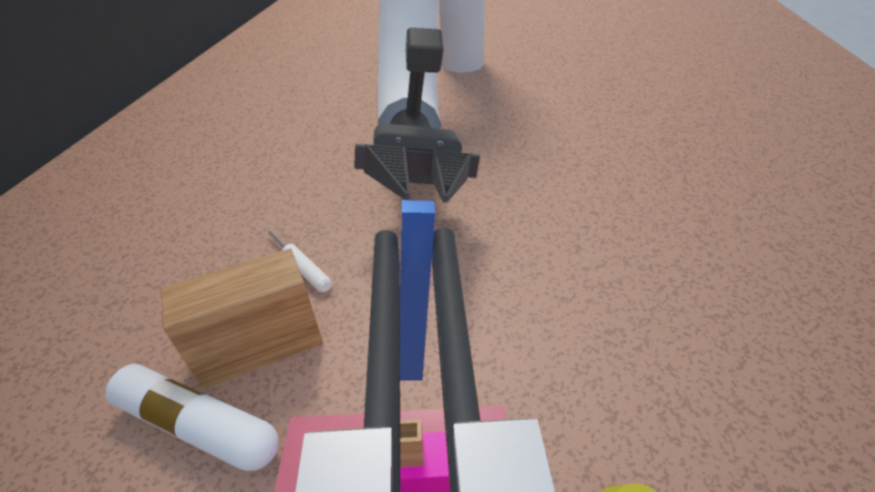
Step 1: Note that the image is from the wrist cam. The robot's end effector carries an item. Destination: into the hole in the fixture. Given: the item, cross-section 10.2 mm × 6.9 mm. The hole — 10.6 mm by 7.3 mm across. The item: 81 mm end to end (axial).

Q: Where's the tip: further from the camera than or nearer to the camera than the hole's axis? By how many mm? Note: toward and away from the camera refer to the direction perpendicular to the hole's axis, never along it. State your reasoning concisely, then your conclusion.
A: Tip at (410,374), hole at (406,430)
Gap along the axis ≈ 44.3 mm
Pushed straight in, it lands at (417,427)
Its miss has a component of 0.5 px further from the camera
Scale that way ≈ 1.97 px/mm
Offset = 0.5 / 1.97 = 0.3 mm
Answer: further, 0.3 mm

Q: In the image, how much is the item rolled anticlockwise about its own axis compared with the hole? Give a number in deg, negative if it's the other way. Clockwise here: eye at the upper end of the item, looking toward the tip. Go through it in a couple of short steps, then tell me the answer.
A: Across its tip, its midline runs from (397,374) to (422,373)
Matched to the hole, that would run from (397,373) to (422,374)
So it's rolled about 2° anticlockwise
Answer: 2

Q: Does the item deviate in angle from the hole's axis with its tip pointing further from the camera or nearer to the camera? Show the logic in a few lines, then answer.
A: Tip at (410,374)
50 mm back along its center line: (414,282)
If it were straight, that would be at (399,290)
The difference has a component of 6.7 px further from the camera
At about 2.05 px/mm, that's 6.7 / 2.05 = 3.3 mm
Its upper end leans asin(3.3 / 50) = 4° that way, so its tip points nearer to the camera
Answer: nearer

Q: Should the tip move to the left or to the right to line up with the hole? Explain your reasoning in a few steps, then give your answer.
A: Tip at (410,374), hole at (406,430)
Gap along the axis ≈ 44.3 mm
Pushed straight in, it lands at (417,427)
Its miss has a component of 11.2 px to the right
Scale that way ≈ 2.12 px/mm
Offset = 11.2 / 2.12 = 5.3 mm
Answer: left

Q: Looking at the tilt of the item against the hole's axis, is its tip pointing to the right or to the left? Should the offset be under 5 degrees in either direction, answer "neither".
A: left

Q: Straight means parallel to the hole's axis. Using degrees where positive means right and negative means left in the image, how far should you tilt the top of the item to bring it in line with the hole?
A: -7°
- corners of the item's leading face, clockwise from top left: (397,367), (422,367), (422,380), (397,381)
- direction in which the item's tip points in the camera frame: [-0.07, 0.80, 0.59]
